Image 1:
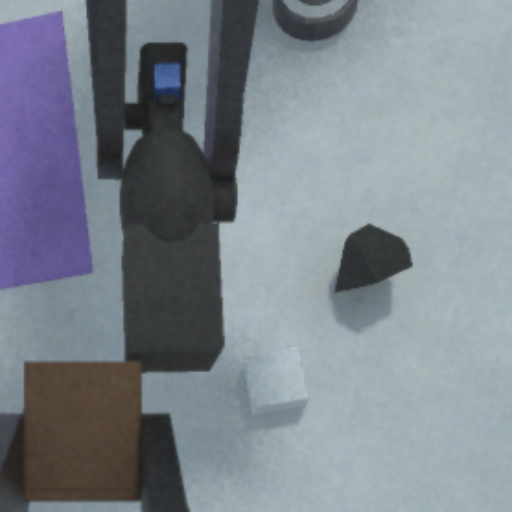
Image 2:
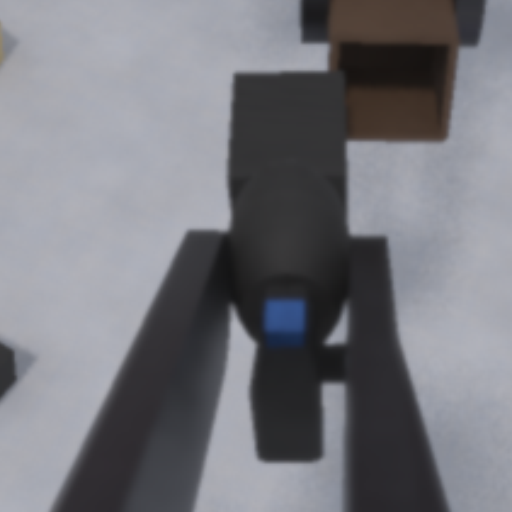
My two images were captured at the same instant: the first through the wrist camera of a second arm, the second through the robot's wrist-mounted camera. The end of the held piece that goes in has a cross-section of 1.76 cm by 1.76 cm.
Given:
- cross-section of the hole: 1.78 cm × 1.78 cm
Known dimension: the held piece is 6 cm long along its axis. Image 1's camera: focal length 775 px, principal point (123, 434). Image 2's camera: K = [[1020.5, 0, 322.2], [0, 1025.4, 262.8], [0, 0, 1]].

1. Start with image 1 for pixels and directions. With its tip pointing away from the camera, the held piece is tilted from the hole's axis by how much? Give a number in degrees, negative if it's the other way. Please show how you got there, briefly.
Tip at (172, 362)
50 mm back along its center line: (162, 119)
If it were straight, that would be at (171, 104)
The difference has a component of 13.2 px away from the camera
At about 2.25 px/mm, that's 13.2 / 2.25 = 5.9 mm
Its back end leans asin(5.9 / 50) = 7° that way, so its tip points toward the camera
=> -7

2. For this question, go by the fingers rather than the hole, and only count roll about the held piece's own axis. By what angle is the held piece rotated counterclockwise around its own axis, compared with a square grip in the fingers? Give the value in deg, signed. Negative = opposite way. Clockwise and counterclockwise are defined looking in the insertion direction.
1

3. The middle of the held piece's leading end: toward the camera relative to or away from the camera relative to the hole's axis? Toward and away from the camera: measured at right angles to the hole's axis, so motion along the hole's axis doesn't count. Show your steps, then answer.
Image 1: tip at (172, 362), hole at (85, 367)
Image 2: tip at (290, 111), hole at (391, 90)
Let g be the gap along the axis, d the offset away from image 1's camera, and s the offset to the right in image 1
s ≈ 16.5 mm
In image 1 it looks 1.1 mm out along the axis: 0.99 g - 0.11 d + 0.01 s = 1.1
In image 2 it looks 2.0 mm out along the axis: 0.55 g + 0.83 d - 0.1 s = 2.0
Solving: g = 1.3 mm, d = 3.5 mm
=> Away

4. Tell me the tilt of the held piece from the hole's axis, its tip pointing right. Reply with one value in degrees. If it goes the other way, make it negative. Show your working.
Tip at (172, 362)
50 mm back along its center line: (162, 119)
If it were straight, that would be at (171, 104)
The difference has a component of 7.6 px left
At about 5.07 px/mm, that's 7.6 / 5.07 = 1.5 mm
Its back end leans asin(1.5 / 50) = 2° that way, so its tip points right
=> 2

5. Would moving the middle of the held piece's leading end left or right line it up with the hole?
Left

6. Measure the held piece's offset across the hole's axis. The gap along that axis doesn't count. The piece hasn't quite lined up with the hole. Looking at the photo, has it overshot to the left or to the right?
It has overshot to the right.
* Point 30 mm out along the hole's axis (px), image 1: (85, 208)
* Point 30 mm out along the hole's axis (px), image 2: (398, 207)
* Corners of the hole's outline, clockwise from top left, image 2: (338, 41), (450, 43), (440, 136), (335, 133)
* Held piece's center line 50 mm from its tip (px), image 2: (288, 360)
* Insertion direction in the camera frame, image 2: [0.01, -0.68, 0.73]
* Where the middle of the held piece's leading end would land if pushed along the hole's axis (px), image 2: (290, 106)
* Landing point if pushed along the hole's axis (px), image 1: (172, 369)

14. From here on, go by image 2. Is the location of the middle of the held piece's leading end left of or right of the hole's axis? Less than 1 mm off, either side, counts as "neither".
Left

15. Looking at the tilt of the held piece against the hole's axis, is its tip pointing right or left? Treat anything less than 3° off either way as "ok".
ok
